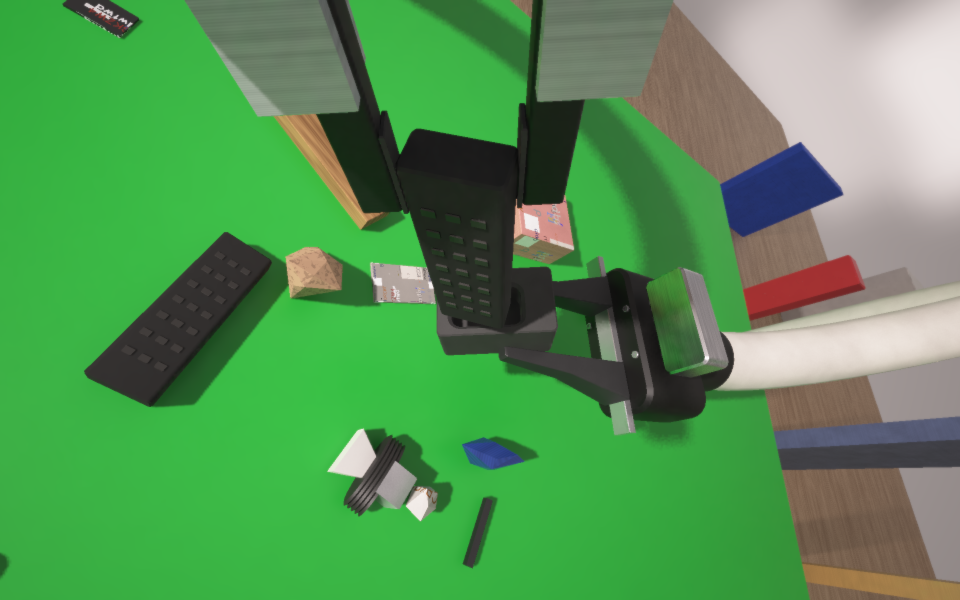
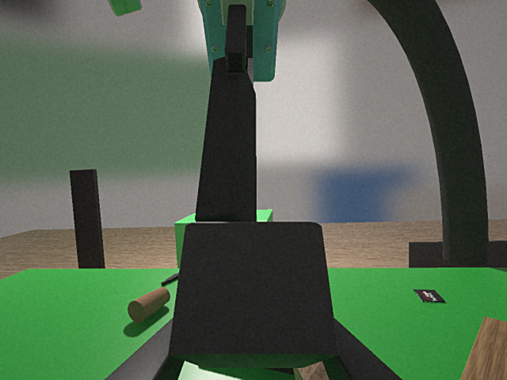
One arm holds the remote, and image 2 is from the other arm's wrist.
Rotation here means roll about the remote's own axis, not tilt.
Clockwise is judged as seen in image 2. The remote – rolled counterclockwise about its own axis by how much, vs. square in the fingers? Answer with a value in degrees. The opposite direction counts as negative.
18.0

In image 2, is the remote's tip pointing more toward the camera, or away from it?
toward

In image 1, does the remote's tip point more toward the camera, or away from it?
away

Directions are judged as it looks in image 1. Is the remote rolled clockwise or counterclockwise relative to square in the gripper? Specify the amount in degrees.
clockwise, 18.0 deg

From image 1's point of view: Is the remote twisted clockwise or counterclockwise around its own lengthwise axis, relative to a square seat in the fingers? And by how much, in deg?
clockwise, 18.0 deg
